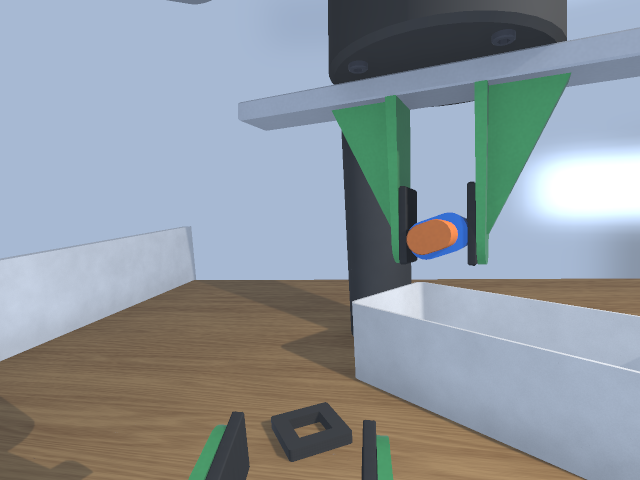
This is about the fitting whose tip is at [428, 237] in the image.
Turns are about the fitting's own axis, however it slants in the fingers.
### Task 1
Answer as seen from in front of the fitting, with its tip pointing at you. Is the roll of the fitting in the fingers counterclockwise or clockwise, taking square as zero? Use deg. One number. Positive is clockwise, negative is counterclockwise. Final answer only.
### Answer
-18

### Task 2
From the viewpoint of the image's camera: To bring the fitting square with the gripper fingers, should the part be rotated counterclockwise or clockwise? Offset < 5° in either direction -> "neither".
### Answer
clockwise
